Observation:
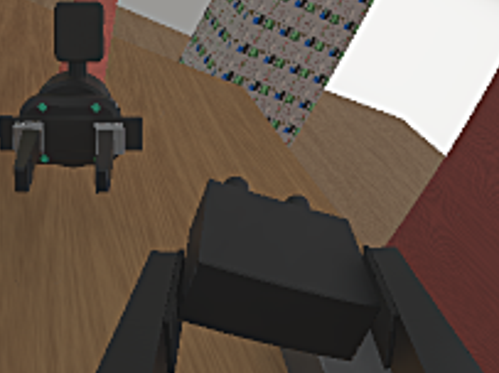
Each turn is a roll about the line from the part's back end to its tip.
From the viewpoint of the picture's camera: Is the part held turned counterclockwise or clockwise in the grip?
clockwise

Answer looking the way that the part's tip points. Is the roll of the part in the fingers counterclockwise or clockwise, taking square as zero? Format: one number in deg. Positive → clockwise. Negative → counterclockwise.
+19.4

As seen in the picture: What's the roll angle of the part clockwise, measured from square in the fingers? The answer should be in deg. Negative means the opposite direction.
+19.4

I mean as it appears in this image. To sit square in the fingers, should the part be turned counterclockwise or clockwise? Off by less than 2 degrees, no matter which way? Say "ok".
counterclockwise

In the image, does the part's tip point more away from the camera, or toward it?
away
